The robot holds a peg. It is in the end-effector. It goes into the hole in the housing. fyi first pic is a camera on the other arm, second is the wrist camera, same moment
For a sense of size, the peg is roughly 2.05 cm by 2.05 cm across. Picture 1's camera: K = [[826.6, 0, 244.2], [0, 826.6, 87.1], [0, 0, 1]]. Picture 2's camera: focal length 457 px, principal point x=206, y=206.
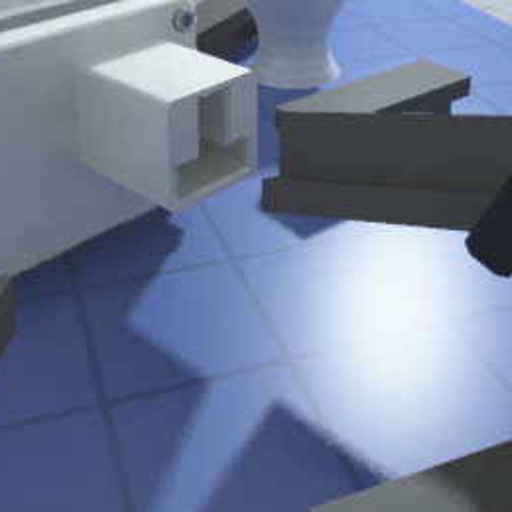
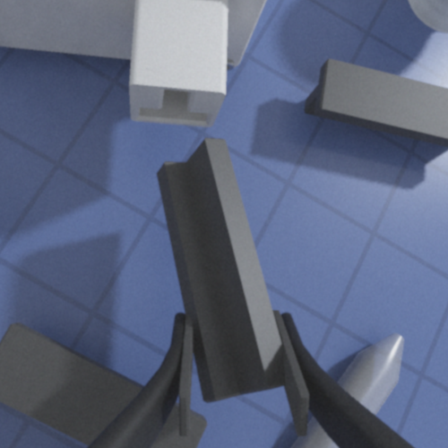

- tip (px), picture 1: x=285, y=158
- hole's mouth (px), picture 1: x=215, y=141
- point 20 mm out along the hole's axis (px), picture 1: x=283, y=171
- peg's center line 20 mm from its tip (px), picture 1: x=370, y=163
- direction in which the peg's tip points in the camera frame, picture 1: [-0.84, 0.00, 0.54]
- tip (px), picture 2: x=199, y=155
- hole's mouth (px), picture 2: x=175, y=108
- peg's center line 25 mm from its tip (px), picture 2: x=218, y=232
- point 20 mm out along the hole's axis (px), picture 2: x=171, y=172
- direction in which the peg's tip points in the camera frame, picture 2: [-0.22, -0.91, 0.36]
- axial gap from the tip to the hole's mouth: 13 mm
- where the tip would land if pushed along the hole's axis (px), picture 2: x=200, y=113
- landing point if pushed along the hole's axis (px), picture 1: x=241, y=140

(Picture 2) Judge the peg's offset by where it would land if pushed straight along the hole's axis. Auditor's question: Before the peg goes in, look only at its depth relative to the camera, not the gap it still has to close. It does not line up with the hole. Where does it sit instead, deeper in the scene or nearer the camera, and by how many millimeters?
Deeper in the scene, 3 mm

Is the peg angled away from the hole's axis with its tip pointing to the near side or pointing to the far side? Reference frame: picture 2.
far side

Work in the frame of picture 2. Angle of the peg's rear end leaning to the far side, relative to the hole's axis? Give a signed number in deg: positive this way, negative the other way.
-11

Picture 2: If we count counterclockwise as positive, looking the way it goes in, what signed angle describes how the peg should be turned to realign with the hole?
19°

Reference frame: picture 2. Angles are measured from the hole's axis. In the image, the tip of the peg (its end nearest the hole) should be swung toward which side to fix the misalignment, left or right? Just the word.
right

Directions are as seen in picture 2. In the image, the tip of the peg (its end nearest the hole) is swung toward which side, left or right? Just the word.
left
